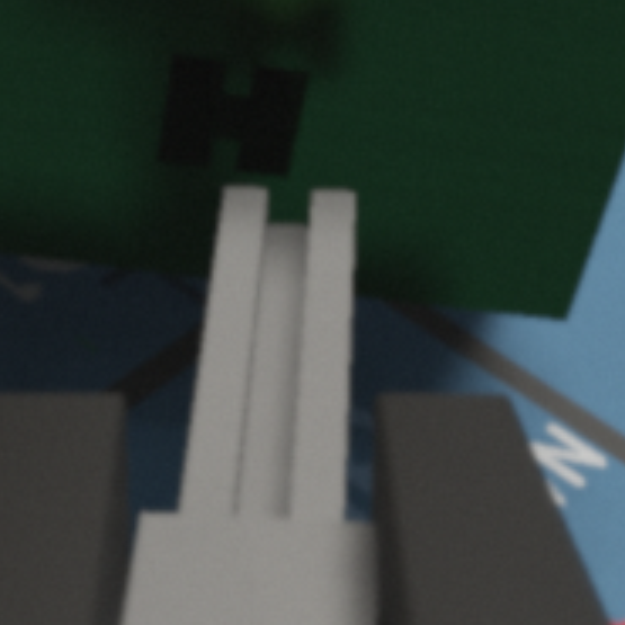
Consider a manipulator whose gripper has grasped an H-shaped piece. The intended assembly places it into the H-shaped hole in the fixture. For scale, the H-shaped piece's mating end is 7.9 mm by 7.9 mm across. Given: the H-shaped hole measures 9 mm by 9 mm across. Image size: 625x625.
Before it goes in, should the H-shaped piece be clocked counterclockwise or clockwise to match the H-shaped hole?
clockwise
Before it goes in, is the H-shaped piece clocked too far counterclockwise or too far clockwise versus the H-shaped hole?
counterclockwise
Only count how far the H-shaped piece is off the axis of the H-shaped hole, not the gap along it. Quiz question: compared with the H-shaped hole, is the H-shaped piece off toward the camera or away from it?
Away from it
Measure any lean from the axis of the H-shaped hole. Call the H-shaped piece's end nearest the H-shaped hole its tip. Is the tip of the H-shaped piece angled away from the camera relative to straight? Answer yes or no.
yes
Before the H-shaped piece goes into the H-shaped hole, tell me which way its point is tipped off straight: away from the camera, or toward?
Away
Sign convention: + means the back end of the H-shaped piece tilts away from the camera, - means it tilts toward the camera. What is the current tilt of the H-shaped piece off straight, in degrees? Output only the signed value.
-8
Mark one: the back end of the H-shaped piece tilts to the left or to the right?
left
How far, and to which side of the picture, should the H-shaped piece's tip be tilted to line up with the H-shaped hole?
3° to the left
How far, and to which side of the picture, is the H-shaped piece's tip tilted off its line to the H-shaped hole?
3° to the right
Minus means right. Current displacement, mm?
-3.8 mm
